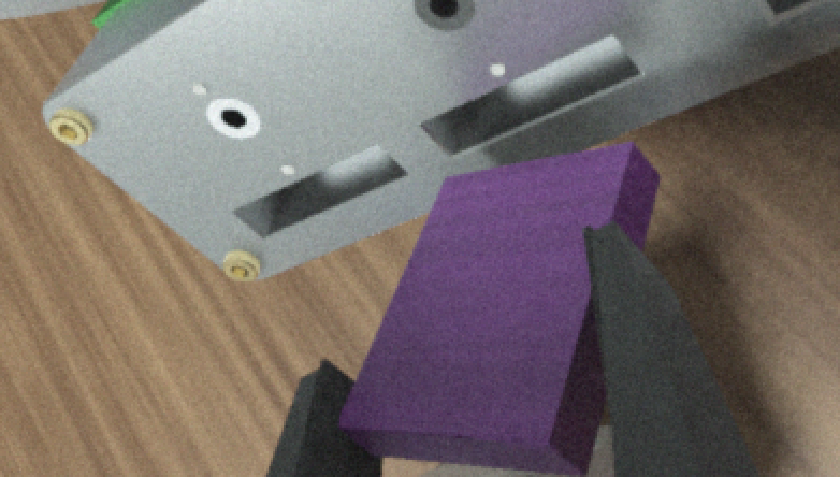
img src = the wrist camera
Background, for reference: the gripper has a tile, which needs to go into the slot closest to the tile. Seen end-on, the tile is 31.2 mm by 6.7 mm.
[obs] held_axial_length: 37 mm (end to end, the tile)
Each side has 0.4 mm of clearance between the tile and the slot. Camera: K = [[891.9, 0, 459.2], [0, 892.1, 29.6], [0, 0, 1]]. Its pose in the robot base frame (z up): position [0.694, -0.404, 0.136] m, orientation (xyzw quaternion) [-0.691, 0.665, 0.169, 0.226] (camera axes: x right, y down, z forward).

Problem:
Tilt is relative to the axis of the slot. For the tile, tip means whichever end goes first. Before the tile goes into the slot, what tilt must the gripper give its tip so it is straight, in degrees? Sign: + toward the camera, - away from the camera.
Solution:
-9°
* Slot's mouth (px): (526, 101)
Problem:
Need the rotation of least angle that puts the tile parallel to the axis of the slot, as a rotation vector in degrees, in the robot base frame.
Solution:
[9, 4, 11]
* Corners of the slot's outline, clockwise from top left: (422, 125), (612, 37), (642, 75), (452, 157)
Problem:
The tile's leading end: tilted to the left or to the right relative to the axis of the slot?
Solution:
Right
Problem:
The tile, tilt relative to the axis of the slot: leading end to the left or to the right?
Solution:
Right
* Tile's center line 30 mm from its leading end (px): (470, 389)
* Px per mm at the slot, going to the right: 7.2
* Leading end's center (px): (545, 175)
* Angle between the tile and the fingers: 24 degrees
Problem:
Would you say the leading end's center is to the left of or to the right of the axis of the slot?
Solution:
Right
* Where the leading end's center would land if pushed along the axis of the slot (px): (550, 122)
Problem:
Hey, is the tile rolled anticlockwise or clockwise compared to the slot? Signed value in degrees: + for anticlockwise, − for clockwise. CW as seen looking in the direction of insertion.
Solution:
0
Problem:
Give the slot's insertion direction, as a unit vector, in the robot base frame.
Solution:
[0.66, 0.31, -0.68]
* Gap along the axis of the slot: 10.2 mm
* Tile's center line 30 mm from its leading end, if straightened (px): (526, 382)
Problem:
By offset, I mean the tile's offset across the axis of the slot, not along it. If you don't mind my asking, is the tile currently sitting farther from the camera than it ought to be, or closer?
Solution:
farther
